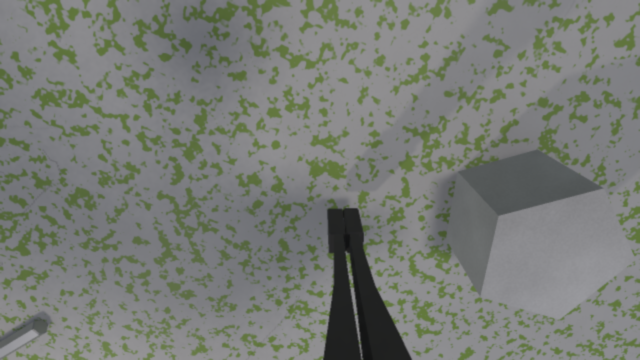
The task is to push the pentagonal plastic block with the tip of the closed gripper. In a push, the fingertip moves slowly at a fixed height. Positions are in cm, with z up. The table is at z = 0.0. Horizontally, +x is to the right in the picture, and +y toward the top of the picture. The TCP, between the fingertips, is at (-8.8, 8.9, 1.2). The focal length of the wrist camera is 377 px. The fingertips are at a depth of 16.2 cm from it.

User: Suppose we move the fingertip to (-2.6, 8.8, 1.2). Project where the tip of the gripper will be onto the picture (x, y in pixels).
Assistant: (485, 219)

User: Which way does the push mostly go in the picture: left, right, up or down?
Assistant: right

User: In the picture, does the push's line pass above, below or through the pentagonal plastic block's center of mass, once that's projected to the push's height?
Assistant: Through it

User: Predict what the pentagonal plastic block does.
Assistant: It slides along with almost no turn.

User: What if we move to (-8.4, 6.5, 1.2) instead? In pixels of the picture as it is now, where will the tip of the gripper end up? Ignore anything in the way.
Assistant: (349, 264)

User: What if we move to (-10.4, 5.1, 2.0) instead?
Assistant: (305, 300)

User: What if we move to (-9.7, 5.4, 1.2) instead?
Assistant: (321, 283)
